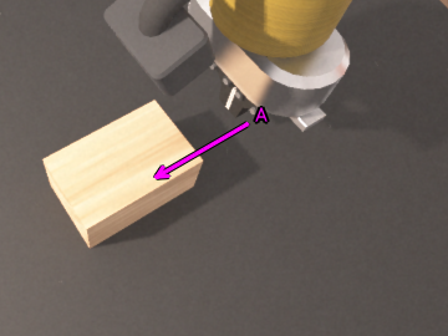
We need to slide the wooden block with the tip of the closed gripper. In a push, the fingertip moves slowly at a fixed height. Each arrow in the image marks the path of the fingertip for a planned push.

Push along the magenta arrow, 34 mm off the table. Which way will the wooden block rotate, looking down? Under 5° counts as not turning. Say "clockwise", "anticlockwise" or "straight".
clockwise
